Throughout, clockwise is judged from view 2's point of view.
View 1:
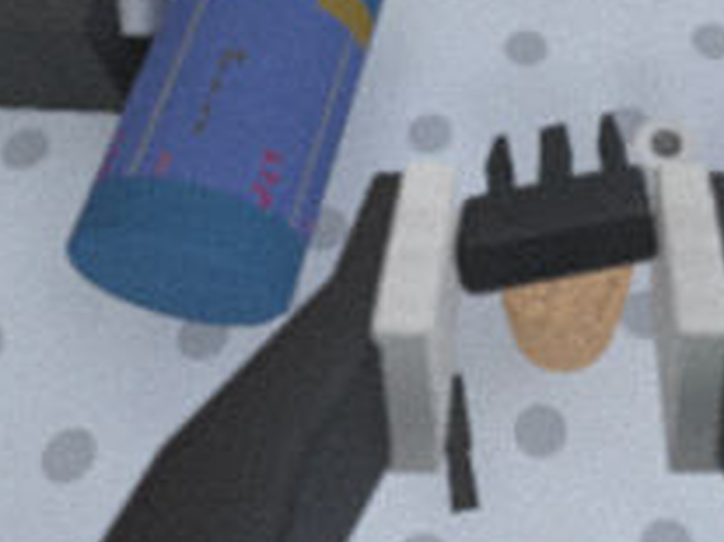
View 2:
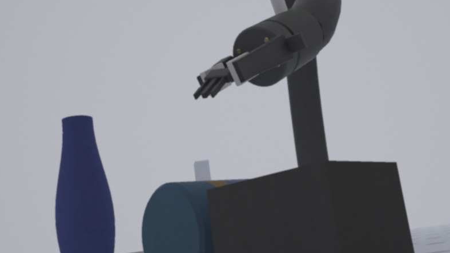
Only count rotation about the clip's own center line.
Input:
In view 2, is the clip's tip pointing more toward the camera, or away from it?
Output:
Toward
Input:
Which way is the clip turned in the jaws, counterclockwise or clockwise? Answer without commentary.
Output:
Clockwise
